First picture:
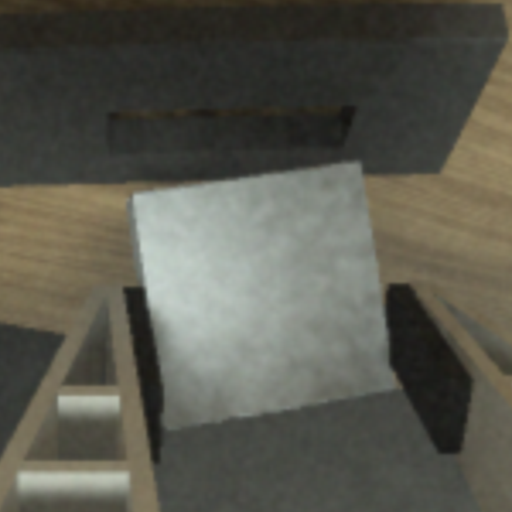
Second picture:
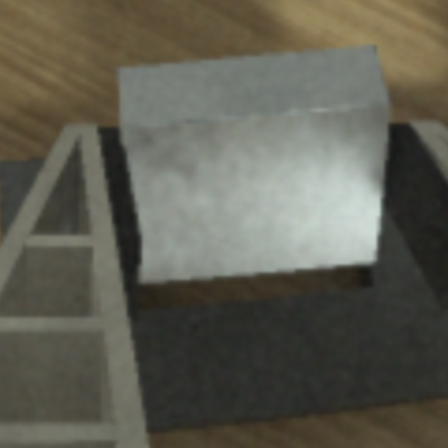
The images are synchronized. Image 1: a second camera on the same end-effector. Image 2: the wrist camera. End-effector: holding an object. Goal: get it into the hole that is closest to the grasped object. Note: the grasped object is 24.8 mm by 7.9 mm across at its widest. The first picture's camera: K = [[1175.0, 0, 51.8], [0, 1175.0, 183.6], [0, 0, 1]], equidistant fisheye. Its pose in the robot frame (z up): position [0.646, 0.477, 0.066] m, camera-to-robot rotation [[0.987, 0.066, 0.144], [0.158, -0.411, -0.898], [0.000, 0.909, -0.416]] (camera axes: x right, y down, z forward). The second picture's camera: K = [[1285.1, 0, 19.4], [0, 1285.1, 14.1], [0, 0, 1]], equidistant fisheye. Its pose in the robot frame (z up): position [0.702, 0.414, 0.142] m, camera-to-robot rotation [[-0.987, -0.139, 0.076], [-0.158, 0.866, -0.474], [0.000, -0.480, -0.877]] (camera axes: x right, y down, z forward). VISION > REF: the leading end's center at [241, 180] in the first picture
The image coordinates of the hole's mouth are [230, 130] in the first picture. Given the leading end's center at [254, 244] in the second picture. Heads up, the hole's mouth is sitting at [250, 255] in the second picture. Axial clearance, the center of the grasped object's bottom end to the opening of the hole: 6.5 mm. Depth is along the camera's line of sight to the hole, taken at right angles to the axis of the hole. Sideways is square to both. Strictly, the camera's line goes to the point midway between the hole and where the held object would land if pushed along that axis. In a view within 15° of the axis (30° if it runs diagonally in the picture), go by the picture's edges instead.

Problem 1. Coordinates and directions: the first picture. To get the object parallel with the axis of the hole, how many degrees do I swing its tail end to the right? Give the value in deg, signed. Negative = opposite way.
-5.0
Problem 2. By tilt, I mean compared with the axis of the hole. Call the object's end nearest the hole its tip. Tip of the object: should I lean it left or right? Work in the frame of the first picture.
Right.
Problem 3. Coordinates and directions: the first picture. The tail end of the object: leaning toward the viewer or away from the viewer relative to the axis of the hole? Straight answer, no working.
Away
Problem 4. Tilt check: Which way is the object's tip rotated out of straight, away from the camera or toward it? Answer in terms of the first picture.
The tip is rotated 19.8° toward the camera.
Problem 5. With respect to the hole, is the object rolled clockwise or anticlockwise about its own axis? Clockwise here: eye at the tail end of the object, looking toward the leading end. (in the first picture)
Clockwise
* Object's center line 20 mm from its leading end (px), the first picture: [269, 364]
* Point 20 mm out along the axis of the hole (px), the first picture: [241, 301]
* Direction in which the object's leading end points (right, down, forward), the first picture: [-0.14, -0.98, 0.10]
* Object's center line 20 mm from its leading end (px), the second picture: [252, 118]
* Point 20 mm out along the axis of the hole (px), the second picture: [283, 191]
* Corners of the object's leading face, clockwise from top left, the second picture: [137, 225], [363, 204], [374, 263], [140, 284]
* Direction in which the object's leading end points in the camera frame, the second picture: [0.14, 0.73, 0.67]
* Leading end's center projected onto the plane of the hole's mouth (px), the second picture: [244, 263]
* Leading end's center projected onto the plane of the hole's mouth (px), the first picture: [237, 126]
